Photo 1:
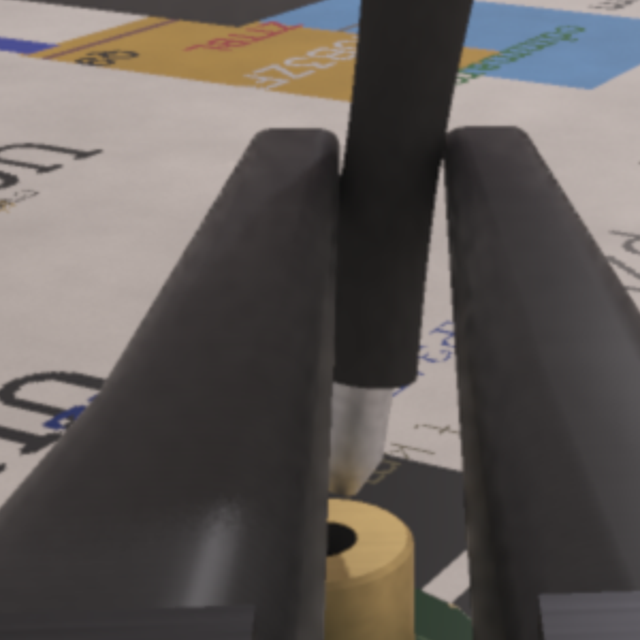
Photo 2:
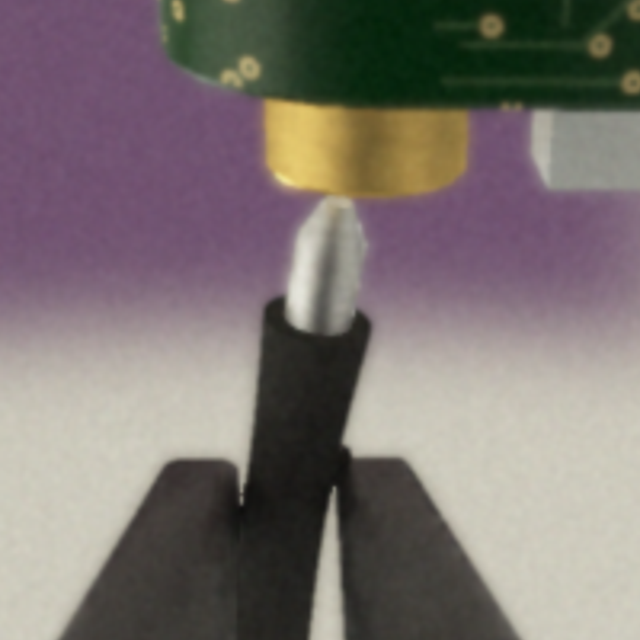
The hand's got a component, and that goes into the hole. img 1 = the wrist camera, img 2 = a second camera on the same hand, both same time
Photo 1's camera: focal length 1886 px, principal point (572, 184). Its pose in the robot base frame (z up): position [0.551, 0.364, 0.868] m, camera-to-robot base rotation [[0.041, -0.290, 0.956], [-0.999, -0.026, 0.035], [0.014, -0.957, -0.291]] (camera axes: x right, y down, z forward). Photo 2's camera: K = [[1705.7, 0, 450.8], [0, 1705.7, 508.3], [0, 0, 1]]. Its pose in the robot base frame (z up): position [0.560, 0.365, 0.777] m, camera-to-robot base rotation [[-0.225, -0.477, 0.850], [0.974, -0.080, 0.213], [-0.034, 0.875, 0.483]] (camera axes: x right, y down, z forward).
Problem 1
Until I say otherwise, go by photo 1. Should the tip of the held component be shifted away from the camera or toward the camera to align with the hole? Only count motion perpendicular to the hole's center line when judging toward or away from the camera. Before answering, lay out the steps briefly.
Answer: Photo 1: leading end at (342, 489), hole at (317, 539)
Photo 2: leading end at (338, 201), hole at (366, 167)
Let g be the gap along the axis, d the offset away from photo 1's camera, and s the offset to the right in photo 1
s ≈ 1.7 mm
In photo 1 it looks 3.1 mm out along the axis: 0.89 g + 0.46 d = 3.1
In photo 2 it looks 2.1 mm out along the axis: 0.95 g - 0.3 d = 2.1
Solving: g = 2.7 mm, d = 1.5 mm
Final answer: toward

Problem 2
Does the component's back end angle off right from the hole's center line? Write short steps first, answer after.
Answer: Leading end at (342, 489)
30 mm back along its center line: (410, 44)
If it were straight, that would be at (332, 44)
The difference has a component of 78.6 px right
At about 16.22 px/mm, that's 78.6 / 16.22 = 4.8 mm
Its back end leans asin(4.8 / 30) = 9° that way, so its leading end points left
Final answer: yes

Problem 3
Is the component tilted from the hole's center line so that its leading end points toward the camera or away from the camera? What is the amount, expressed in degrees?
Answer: toward, 4°
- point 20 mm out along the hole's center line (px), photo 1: (309, 249)
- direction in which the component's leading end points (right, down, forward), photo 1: [-0.17, 0.96, 0.21]
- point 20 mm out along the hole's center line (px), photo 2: (363, 455)
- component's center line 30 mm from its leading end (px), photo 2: (271, 583)
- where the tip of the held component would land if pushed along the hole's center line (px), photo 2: (339, 159)
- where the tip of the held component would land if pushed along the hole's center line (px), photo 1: (343, 526)

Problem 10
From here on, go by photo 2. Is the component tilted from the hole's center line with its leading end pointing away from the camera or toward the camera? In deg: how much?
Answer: toward, 4°

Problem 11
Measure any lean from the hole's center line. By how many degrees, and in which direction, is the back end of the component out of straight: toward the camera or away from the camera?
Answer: 4°, away from the camera
